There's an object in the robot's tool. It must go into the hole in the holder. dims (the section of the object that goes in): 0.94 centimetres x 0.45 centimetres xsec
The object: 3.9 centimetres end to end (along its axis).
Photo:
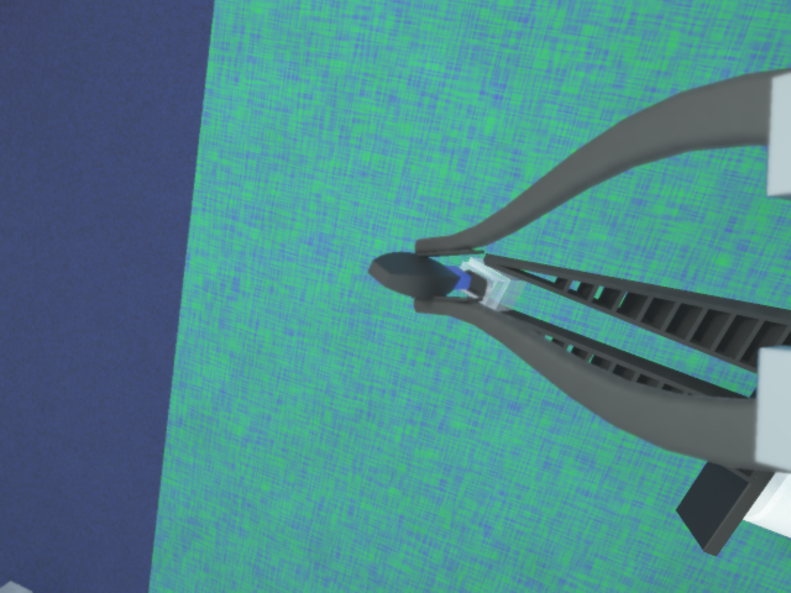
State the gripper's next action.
Tilt the object's back end 8 degrees to the near side, pivoting on its tip. Turn it 3 degrees counterclockwise, as seen from its back end. Move the object 1.8 mm toward the bottom of the picture. Then guide it straight in.
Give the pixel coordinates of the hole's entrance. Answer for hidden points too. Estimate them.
(473, 283)
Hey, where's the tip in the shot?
(460, 276)
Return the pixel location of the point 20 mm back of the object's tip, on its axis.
(422, 275)
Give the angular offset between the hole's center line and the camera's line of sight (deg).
25
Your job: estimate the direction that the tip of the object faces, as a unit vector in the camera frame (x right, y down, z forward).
[0.67, -0.01, 0.74]
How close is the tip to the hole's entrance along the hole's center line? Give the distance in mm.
9.0 mm
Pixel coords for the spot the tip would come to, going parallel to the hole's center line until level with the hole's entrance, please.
(472, 277)
